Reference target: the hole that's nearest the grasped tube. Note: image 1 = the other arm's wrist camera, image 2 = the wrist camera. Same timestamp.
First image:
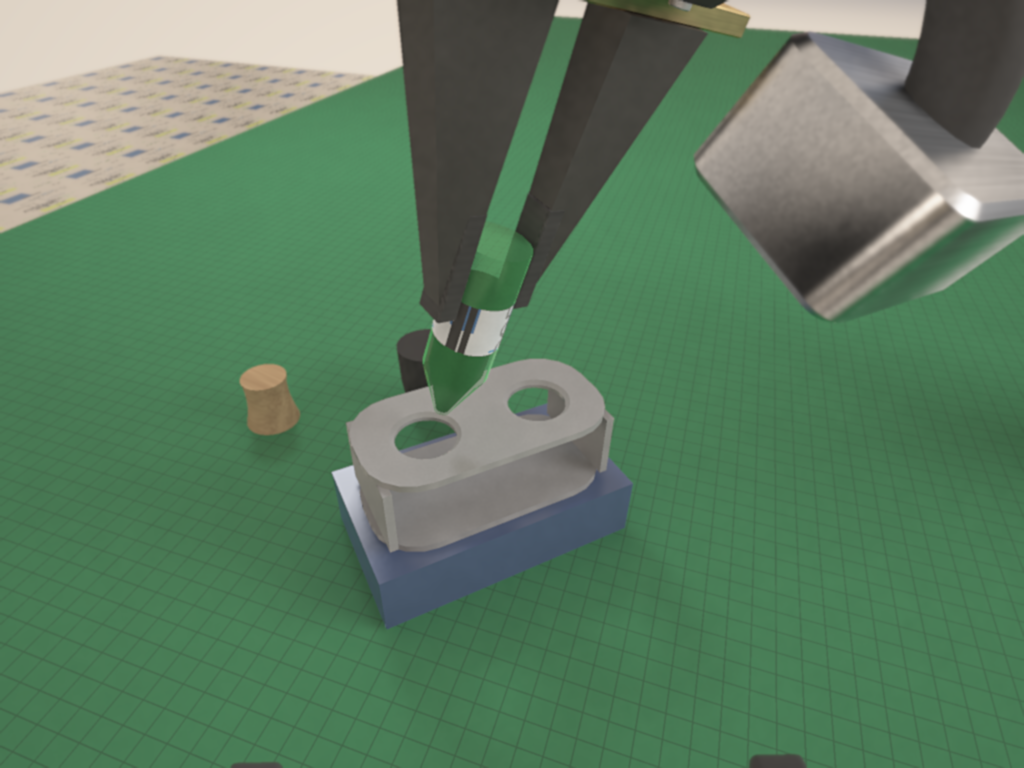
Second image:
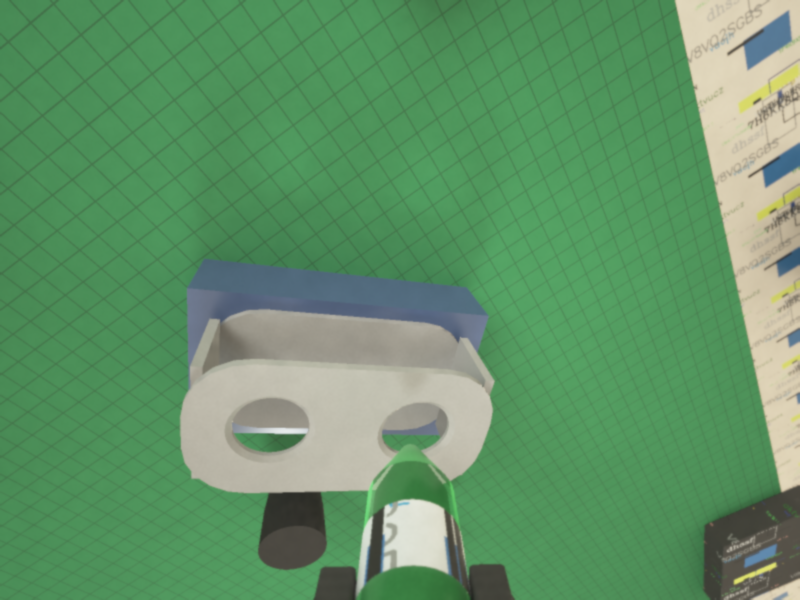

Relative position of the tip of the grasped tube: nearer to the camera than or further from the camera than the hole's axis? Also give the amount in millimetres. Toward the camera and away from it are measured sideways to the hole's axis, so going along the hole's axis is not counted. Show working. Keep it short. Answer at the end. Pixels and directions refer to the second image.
The second image: tip at (410, 452), hole at (416, 433)
The first image: tip at (441, 409), hole at (425, 434)
Let g be the gap along the axis, d the offset away from the second image's camera, and s the offset to the right in the second image
s ≈ -3.5 mm
In the second image it looks 4.5 mm out along the axis: 0.71 g + 0.7 d + 0.01 s = 4.5
In the first image it looks 6.0 mm across the axis (right is positive): -0.68 d - 0.73 s = 6.0
Solving: g = 11.4 mm, d = -5.1 mm
=> nearer, 5.1 mm
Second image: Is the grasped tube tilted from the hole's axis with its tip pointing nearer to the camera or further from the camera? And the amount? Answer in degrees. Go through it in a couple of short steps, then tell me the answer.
If it were straight, the grasped tube would be seen about 47° from end-on
It's seen about 34° from end-on
Its tail end leans 47 - 34 = 13° nearer to the camera, so its tip points further from the camera
=> further, 13°
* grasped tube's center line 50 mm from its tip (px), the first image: (482, 284)
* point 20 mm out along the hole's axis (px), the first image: (421, 388)
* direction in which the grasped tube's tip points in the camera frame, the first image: [-0.29, 0.75, 0.60]
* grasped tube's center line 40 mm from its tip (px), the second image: (412, 572)
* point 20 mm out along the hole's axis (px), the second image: (432, 484)
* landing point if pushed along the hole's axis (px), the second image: (402, 424)
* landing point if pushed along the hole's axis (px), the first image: (443, 435)
